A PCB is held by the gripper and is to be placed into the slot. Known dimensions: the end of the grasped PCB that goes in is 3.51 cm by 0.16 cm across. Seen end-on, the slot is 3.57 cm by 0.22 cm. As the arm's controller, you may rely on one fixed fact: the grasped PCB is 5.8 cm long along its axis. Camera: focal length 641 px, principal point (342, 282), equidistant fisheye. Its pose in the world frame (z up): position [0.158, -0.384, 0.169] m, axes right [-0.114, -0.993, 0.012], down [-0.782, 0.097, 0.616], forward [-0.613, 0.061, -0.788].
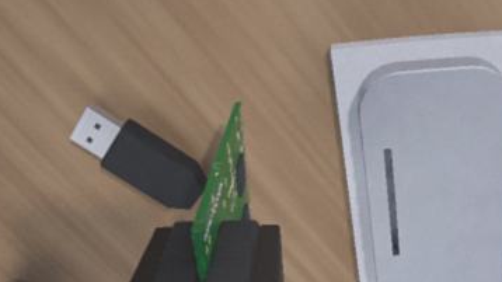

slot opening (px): (392, 204)
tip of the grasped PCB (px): (243, 164)
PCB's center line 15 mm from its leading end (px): (236, 193)
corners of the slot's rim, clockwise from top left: (383, 149), (391, 148), (399, 255), (392, 256)
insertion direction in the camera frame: [-0.01, -0.62, 0.79]
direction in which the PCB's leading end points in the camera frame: [-0.01, -0.62, 0.79]
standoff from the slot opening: 9 mm
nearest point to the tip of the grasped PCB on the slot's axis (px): (394, 223)
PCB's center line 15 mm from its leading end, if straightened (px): (236, 193)
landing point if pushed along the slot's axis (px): (248, 148)

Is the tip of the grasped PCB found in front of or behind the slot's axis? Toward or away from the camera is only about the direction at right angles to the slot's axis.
in front

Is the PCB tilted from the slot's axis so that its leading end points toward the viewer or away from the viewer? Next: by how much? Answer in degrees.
0°

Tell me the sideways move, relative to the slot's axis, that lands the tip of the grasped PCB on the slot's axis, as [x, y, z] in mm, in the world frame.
[-22.7, -37.2, 0.0]

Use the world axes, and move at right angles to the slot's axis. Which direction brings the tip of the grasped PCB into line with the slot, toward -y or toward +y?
-y

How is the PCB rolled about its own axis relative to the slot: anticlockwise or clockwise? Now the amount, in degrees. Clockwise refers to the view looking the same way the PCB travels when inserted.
6° clockwise

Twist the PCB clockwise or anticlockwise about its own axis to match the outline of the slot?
anticlockwise

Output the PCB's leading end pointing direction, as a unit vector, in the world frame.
[0.00, 0.00, -1.00]
